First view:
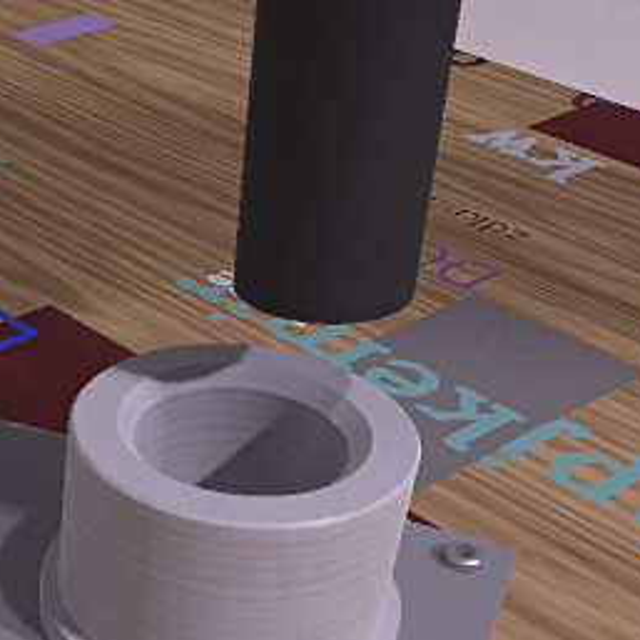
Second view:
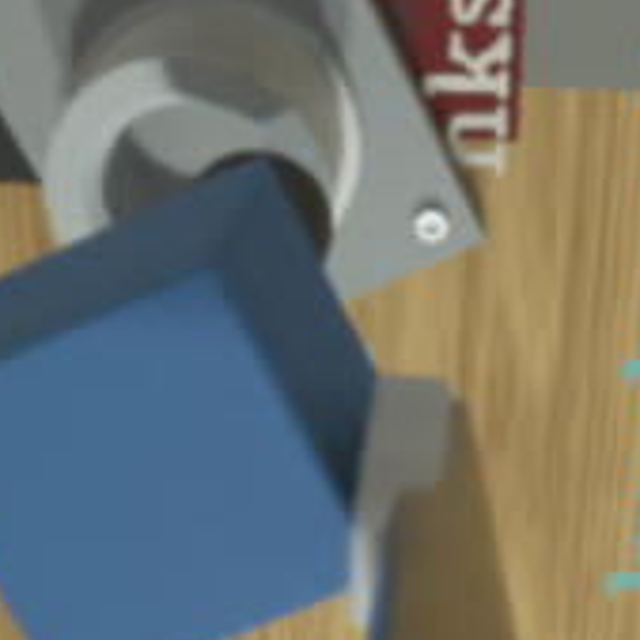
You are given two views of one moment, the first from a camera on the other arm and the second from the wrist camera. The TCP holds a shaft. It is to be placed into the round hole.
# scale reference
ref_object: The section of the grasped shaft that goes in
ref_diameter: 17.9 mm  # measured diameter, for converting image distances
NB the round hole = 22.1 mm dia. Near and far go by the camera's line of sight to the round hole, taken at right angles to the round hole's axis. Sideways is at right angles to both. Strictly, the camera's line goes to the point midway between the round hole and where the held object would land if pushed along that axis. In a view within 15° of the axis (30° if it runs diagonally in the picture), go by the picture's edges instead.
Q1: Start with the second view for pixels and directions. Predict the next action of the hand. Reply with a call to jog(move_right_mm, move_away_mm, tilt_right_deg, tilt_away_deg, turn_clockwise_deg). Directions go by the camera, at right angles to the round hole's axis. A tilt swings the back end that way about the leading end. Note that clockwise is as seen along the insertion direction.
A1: jog(-9.1, 4.9, 2, 3, 0)

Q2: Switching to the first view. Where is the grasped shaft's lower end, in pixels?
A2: (322, 285)

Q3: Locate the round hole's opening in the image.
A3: (243, 425)

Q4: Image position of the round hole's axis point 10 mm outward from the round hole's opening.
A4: (256, 337)

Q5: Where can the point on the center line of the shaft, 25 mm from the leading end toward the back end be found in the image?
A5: (354, 25)

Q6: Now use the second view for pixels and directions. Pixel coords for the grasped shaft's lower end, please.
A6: (257, 223)

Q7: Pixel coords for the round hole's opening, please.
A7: (186, 195)

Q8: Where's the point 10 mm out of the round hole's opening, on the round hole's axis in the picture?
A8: (173, 223)

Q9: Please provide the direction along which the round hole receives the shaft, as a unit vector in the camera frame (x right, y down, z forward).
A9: [0.02, -0.44, 0.90]

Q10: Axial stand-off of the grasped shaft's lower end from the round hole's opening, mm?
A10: 12 mm

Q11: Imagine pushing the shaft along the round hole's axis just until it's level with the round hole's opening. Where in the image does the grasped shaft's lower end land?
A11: (269, 190)

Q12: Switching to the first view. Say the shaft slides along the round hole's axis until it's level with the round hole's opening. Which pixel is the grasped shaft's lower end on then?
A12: (303, 390)
